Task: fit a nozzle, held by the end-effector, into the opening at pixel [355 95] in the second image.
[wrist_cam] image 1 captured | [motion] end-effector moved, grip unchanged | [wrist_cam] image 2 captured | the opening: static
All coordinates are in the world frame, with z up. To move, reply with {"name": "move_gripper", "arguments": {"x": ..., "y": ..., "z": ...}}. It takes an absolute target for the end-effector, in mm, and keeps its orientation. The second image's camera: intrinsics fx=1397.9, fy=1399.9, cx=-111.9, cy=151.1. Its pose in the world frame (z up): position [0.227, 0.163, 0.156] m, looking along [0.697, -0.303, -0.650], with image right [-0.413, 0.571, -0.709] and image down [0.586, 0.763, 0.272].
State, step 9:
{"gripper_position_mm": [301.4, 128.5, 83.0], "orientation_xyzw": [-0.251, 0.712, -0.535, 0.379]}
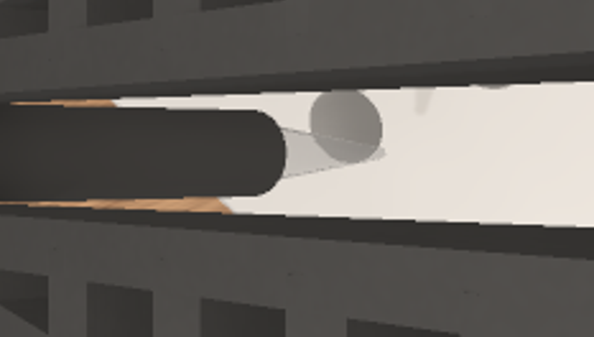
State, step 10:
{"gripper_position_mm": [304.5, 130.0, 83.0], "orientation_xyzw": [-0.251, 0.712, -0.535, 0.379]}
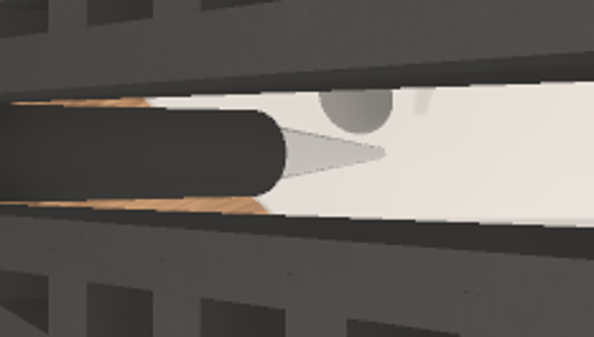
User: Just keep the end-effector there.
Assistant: {"name": "move_gripper", "arguments": {"x": 304.5, "y": 130.0, "z": 83.0}}
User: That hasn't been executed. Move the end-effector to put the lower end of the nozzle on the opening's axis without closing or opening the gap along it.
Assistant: {"name": "move_gripper", "arguments": {"x": 305.3, "y": 123.4, "z": 83.0}}
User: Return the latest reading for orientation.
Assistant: [-0.251, 0.712, -0.535, 0.379]
